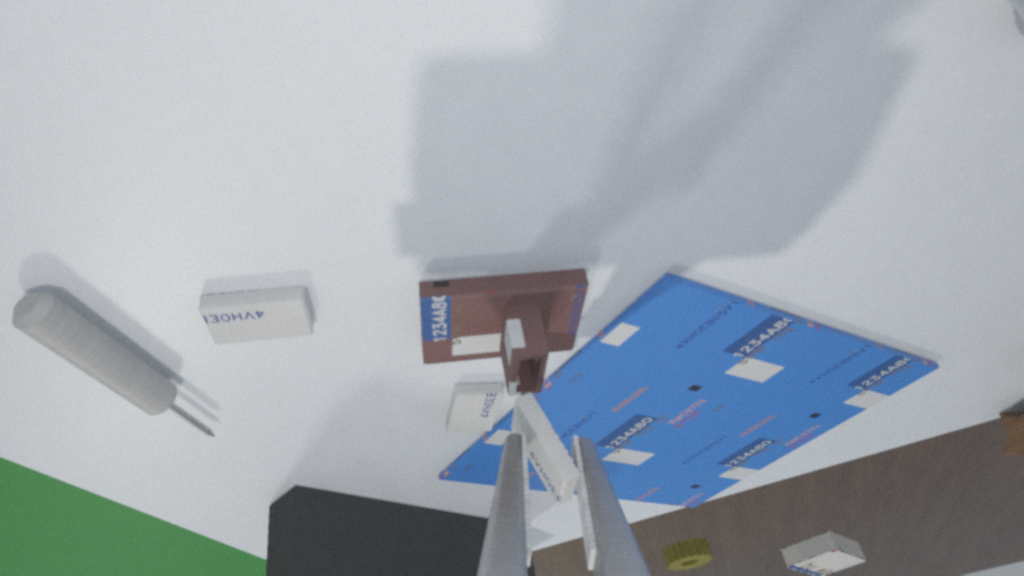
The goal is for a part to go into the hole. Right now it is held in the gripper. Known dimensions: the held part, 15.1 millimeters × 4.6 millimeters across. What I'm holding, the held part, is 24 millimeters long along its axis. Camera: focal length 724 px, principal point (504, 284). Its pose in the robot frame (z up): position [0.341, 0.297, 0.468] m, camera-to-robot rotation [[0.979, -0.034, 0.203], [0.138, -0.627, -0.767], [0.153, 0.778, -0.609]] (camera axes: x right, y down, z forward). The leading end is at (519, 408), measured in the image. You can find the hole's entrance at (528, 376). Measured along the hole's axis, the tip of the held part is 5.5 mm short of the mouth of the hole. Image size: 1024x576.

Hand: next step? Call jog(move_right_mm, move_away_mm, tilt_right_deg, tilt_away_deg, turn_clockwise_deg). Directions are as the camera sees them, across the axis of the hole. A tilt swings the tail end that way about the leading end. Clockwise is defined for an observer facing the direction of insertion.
jog(3.7, -6.0, -19, -3, 0)
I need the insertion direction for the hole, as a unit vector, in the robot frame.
[0.00, 0.00, -1.00]
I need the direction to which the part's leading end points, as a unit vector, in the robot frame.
[-0.33, -0.03, -0.94]
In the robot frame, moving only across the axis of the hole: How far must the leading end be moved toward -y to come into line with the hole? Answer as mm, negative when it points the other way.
-6.7
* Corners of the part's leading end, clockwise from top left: (515, 397), (528, 391), (524, 419), (511, 425)
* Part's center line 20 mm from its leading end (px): (559, 475)
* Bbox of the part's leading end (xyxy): [511, 391, 528, 425]
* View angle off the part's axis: 67 degrees
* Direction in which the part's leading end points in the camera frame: [-0.47, -0.70, 0.53]
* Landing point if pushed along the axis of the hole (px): (516, 390)
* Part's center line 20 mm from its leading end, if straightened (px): (533, 482)
